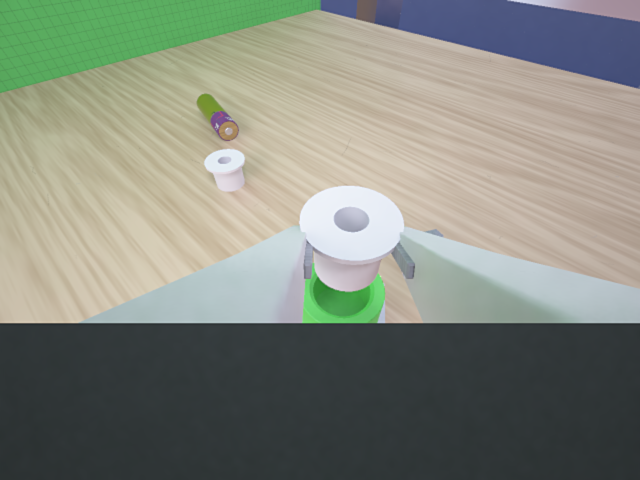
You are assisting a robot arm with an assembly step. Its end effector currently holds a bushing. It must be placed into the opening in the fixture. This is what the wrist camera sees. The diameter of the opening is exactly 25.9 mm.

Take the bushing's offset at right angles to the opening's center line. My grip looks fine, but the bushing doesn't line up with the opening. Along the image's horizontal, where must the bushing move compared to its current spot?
To the left of it.
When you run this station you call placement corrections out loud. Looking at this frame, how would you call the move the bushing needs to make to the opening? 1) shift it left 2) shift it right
1
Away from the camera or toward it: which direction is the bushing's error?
Toward the camera.
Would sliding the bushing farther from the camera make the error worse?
No
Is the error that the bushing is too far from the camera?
No
